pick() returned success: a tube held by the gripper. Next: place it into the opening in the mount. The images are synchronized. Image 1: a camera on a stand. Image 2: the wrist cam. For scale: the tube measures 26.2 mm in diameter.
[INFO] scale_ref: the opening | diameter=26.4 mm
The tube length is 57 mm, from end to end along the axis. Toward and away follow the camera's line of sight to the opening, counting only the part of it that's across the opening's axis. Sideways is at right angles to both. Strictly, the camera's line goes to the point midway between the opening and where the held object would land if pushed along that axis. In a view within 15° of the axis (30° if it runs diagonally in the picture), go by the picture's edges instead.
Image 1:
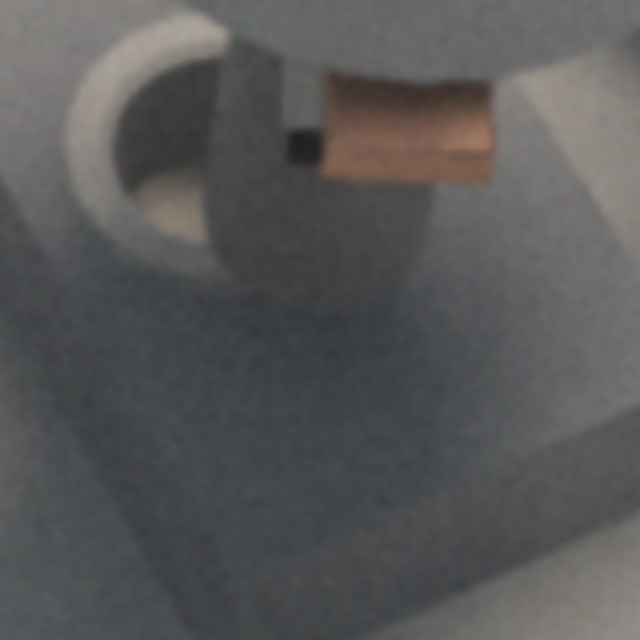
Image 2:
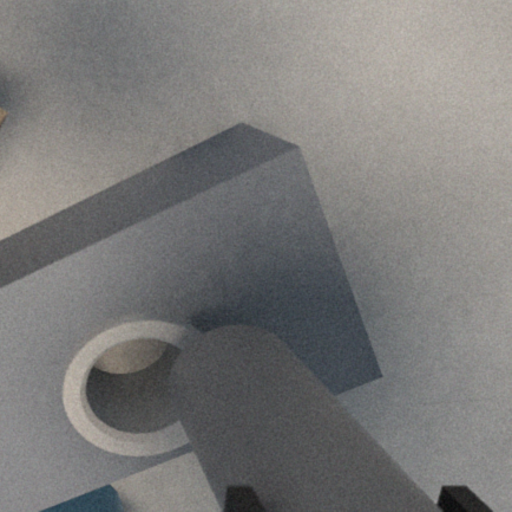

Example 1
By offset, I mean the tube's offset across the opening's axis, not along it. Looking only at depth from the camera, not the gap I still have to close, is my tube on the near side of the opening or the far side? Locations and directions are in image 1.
It's on the near side.
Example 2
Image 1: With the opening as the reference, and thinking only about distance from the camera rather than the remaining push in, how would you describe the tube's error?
Closer to the camera than the target
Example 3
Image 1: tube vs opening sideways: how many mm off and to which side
11 mm, right
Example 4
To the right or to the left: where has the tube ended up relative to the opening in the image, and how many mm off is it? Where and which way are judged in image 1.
To the right, 11 mm
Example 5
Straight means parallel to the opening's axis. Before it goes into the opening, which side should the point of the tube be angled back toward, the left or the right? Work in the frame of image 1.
It should be angled back toward the right.
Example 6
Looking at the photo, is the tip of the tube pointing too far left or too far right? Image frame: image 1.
It's pointing too far left.
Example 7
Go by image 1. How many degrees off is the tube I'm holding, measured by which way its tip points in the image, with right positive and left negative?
-2.4°
